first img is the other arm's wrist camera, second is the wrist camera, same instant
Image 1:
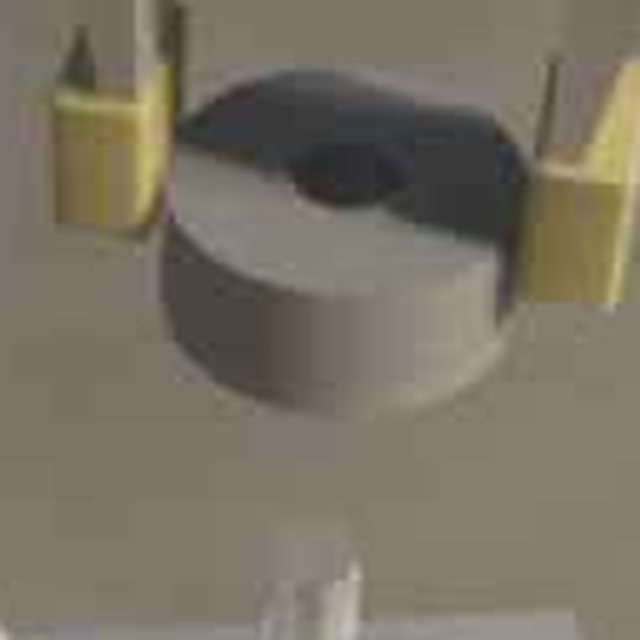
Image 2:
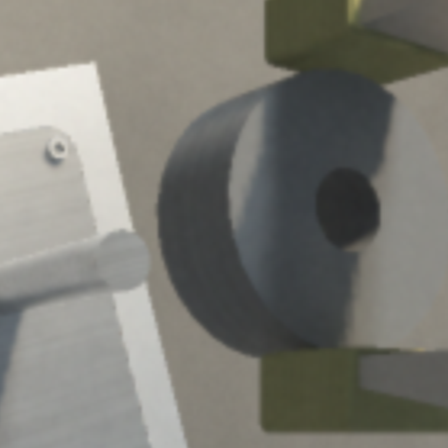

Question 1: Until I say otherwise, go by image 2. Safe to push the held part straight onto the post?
Yes. It's lined up and straight, so push it straight on.
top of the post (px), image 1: (316, 552)
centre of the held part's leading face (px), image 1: (335, 298)
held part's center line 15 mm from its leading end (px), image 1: (344, 186)
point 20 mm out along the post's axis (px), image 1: (326, 429)
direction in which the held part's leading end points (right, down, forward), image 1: [0.02, 0.72, 0.69]
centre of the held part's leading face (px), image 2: (270, 226)
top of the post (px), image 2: (123, 260)
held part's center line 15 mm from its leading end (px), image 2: (342, 210)
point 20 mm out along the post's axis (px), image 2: (190, 244)
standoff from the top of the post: 3.94 cm
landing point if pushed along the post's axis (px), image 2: (124, 260)
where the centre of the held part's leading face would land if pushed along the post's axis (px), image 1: (316, 553)
